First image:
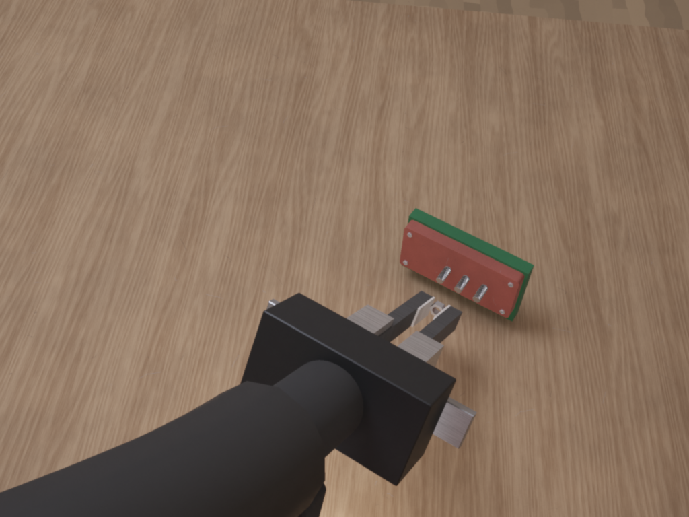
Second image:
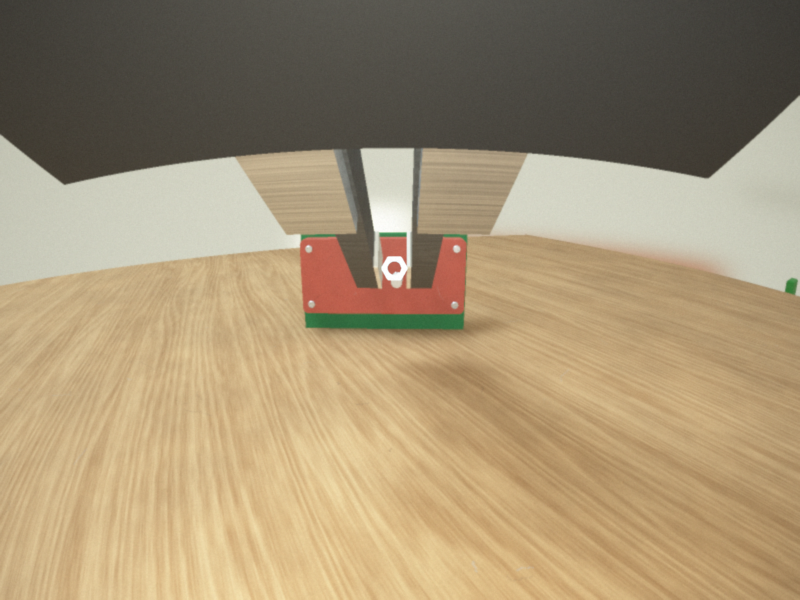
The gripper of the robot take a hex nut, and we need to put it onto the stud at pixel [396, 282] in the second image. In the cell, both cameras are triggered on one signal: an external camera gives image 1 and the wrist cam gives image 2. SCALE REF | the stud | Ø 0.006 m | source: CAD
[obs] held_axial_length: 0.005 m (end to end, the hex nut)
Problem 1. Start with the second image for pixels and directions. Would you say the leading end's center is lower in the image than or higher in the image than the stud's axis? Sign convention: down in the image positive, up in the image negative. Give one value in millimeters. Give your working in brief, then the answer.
Leading end at (394, 268), stud at (396, 282)
Gap along the axis ≈ 31.0 mm
Pushed straight on, it lands at (396, 257)
Its miss has a component of 25.6 px up in the image
Scale that way ≈ 1.87 px/mm
Offset = 25.6 / 1.87 = 13.7 mm
Answer: -13.7
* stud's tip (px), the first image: (457, 290)
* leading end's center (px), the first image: (439, 307)
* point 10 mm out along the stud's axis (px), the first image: (451, 299)
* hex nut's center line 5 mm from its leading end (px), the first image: (436, 310)
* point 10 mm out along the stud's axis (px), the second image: (396, 287)
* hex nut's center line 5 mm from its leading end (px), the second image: (394, 268)
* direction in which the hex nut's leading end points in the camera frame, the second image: [0.01, -0.03, 1.00]
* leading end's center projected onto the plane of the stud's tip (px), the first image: (460, 278)
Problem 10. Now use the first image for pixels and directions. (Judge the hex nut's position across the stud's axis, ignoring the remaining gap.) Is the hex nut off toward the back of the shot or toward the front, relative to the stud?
Toward the front
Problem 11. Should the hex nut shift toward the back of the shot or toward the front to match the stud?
Toward the back
